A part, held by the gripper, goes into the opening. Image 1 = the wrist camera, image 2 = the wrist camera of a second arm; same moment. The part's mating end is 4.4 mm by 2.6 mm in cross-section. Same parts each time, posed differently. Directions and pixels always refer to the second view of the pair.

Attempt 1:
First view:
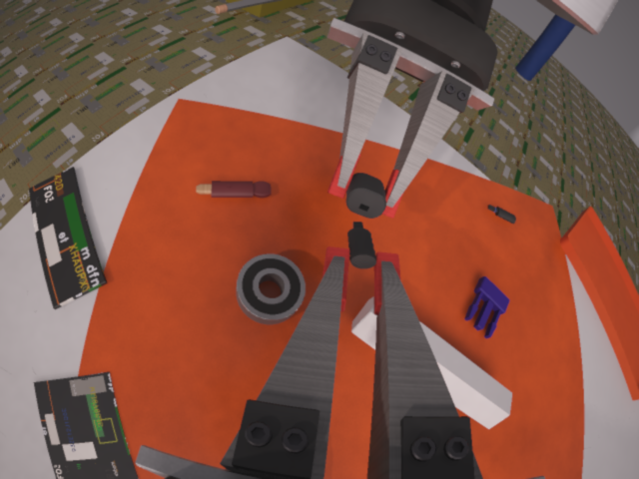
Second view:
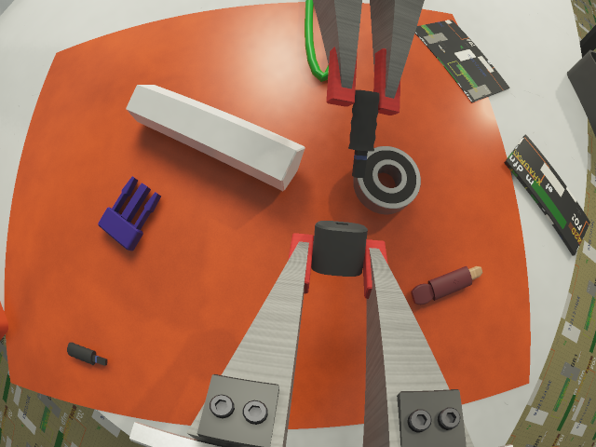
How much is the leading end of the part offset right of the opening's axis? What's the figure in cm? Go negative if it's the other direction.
0.5
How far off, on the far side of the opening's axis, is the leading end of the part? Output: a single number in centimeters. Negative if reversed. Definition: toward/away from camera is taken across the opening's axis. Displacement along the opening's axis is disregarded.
-0.1
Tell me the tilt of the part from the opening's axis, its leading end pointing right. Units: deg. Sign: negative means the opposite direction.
-1
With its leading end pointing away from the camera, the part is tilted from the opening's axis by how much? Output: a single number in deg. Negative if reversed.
10
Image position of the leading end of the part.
[358, 176]
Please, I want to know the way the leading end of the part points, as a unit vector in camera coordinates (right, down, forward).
[-0.07, 0.93, 0.37]

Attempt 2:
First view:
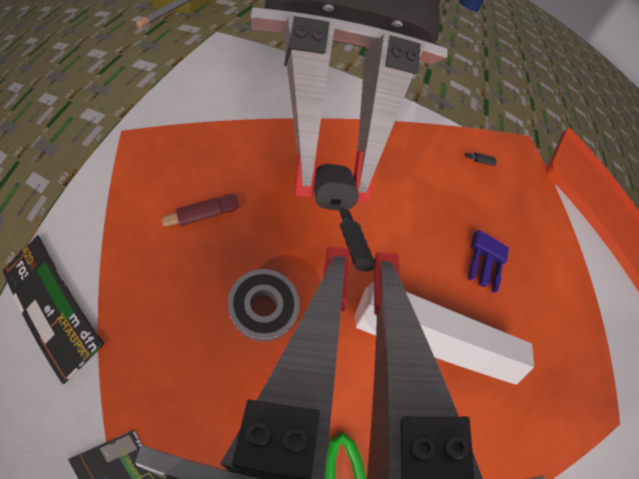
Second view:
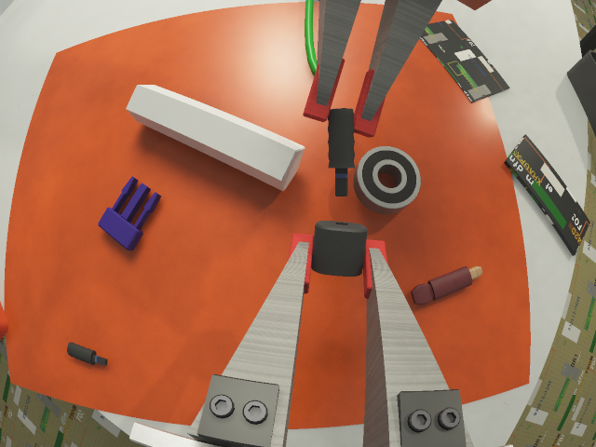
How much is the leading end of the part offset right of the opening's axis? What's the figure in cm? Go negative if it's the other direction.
-0.1
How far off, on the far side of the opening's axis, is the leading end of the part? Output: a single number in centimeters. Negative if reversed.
-0.4
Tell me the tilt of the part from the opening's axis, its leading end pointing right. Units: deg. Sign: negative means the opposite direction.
5
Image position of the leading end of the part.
[341, 196]
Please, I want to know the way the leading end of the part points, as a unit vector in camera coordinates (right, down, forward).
[0.02, 0.98, 0.19]

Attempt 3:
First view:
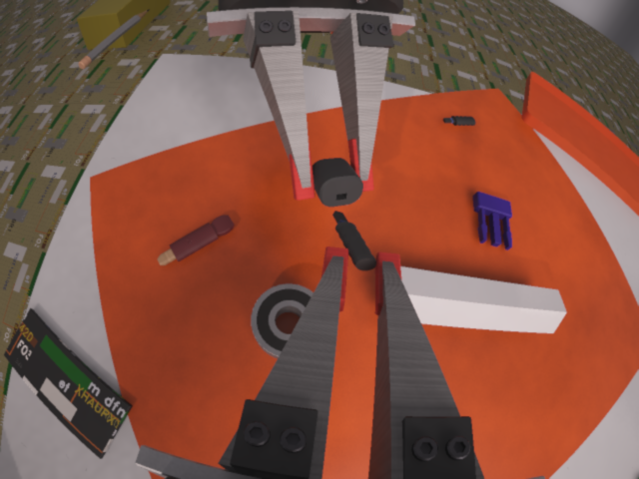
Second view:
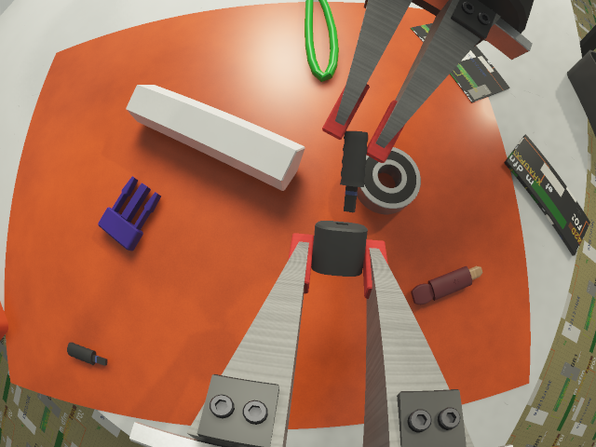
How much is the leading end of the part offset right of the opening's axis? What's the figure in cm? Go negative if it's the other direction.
0.2
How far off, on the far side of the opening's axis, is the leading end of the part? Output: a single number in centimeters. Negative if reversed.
0.6
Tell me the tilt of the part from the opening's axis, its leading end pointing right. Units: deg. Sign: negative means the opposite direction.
0
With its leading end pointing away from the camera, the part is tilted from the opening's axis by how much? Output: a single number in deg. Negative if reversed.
0
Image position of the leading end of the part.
[349, 211]
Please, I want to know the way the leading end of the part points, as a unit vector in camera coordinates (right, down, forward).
[-0.08, 0.98, 0.20]

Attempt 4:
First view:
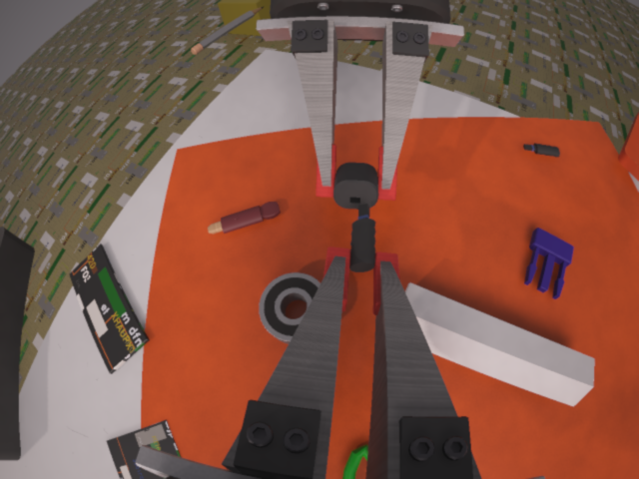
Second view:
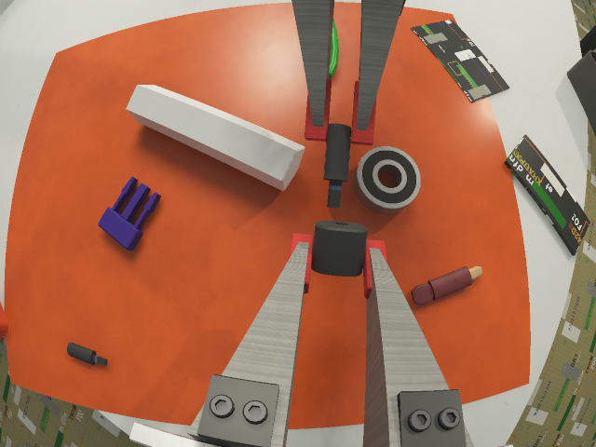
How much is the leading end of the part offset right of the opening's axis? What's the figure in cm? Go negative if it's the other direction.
-0.4
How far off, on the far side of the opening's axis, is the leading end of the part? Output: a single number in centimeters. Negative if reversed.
-0.1
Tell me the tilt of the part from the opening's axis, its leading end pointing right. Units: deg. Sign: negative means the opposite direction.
0
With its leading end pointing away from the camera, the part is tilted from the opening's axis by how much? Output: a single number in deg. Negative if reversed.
-10
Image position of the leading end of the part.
[333, 207]
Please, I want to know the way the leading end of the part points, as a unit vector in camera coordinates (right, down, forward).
[-0.09, 1.00, 0.03]

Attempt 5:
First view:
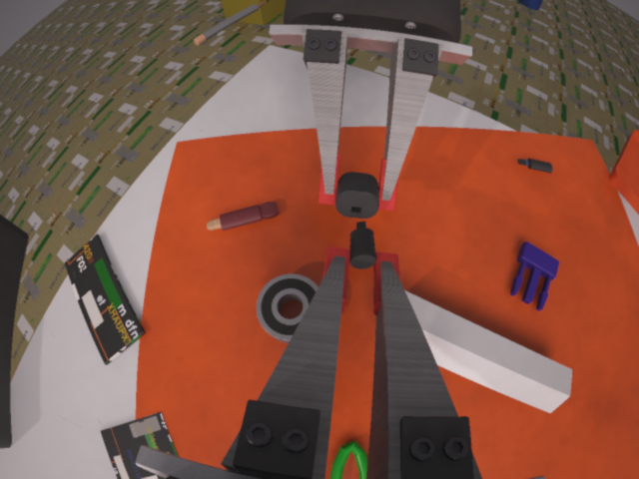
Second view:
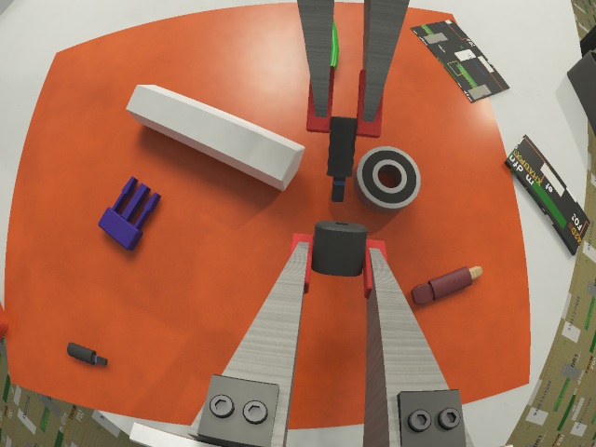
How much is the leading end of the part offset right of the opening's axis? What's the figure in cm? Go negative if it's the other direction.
-0.3
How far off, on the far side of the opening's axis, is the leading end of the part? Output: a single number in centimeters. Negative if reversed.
0.1
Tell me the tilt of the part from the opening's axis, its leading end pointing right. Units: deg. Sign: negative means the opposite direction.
0
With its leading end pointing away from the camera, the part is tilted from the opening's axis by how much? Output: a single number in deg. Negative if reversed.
13
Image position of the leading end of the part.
[337, 200]
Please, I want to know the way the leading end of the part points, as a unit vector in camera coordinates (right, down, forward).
[-0.05, 0.91, 0.42]
